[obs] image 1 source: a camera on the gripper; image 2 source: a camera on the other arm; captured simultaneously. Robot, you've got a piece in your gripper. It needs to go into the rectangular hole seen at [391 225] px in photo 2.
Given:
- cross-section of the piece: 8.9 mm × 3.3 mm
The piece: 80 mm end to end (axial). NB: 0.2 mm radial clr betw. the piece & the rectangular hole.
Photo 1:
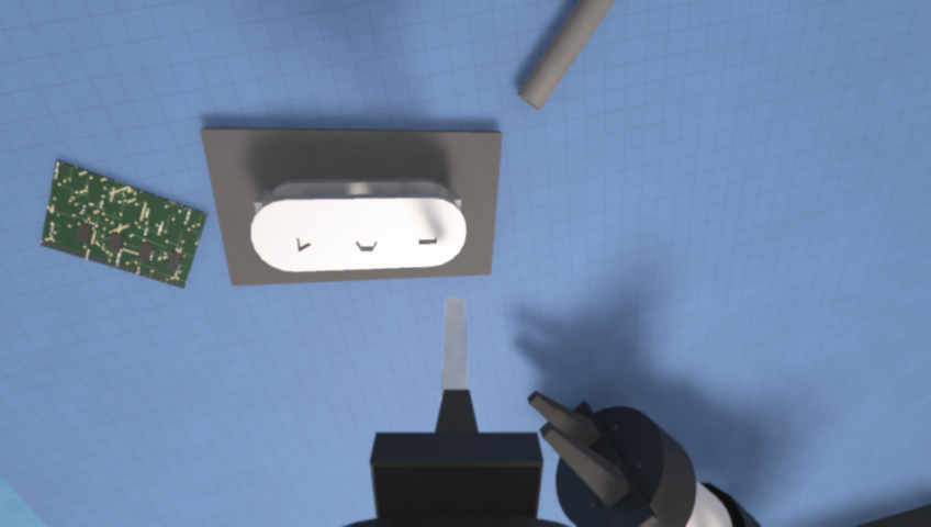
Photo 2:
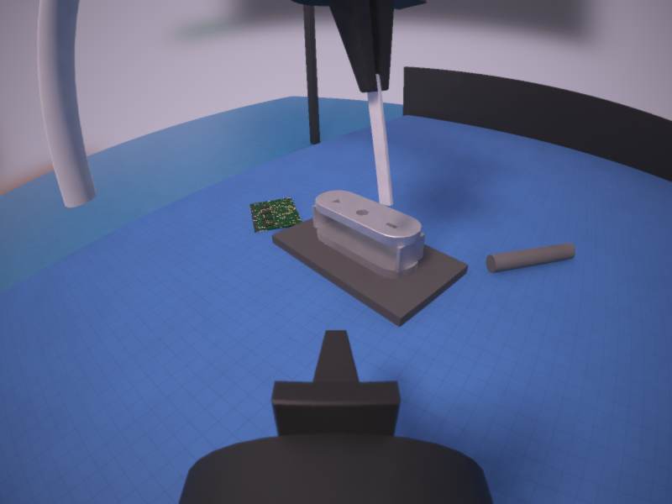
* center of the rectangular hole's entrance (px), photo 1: x=427, y=241
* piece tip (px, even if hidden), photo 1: x=455, y=299
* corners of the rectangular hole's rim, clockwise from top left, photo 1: x=418, y=237, x=437, y=237, x=436, y=244, x=418, y=244
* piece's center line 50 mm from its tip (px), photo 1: x=455, y=368
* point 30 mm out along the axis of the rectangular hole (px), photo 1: x=435, y=268
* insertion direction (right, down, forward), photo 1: [-0.17, -0.43, 0.89]
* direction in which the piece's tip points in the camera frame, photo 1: [0.00, -0.42, 0.91]
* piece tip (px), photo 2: x=386, y=204
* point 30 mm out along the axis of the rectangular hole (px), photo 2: x=393, y=186
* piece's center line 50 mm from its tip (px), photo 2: x=378, y=124
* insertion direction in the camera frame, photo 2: [0.03, 0.84, 0.54]
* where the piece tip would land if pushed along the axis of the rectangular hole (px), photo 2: x=384, y=240
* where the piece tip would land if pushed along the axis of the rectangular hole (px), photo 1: x=446, y=274
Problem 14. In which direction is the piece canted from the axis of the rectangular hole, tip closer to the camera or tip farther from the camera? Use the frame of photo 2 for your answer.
closer
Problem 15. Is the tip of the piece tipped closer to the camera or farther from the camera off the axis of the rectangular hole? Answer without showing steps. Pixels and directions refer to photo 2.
closer
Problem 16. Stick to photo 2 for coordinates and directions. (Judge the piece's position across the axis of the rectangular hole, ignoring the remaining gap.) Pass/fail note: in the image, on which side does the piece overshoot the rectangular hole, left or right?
Left
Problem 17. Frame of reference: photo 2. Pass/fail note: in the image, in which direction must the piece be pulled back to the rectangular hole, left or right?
Right
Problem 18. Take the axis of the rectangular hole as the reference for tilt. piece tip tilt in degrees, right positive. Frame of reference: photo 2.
7.2
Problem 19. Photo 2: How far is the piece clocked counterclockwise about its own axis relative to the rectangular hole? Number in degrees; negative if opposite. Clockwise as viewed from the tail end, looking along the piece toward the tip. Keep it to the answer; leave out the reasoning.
+2.2
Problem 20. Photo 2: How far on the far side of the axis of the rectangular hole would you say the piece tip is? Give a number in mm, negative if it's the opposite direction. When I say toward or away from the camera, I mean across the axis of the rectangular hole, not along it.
-21
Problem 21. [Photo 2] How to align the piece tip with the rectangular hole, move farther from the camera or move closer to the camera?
farther
